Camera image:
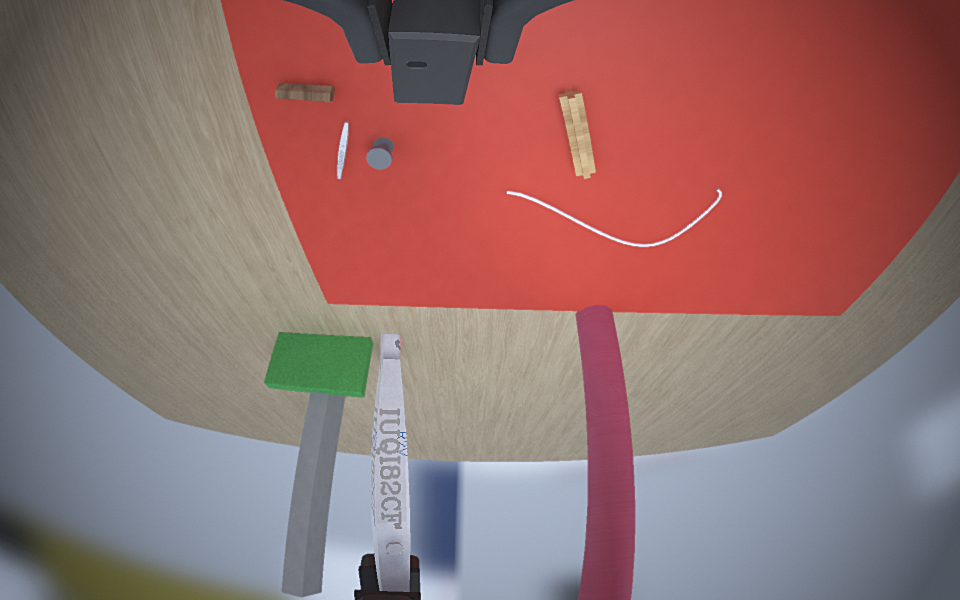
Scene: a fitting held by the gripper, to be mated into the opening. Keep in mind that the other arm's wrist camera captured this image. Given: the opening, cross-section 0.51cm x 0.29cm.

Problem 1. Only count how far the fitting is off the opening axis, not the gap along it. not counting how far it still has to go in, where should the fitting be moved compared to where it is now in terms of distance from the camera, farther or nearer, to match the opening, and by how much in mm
nearer, 1.0 mm
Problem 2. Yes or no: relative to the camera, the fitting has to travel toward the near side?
Yes
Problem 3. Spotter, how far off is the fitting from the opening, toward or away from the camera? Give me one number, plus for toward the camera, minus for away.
-1.0 mm
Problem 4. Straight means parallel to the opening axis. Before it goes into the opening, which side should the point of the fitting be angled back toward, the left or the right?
It should be angled back toward the left.
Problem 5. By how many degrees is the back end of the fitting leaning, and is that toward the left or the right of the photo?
3°, toward the left.
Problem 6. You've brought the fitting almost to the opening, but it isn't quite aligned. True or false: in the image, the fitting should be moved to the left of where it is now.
False
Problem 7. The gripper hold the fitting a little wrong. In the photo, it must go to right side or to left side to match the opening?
Right side
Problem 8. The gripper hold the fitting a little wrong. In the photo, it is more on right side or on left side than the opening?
Left side
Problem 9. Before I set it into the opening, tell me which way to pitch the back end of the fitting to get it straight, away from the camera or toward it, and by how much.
Away from the camera by 7°
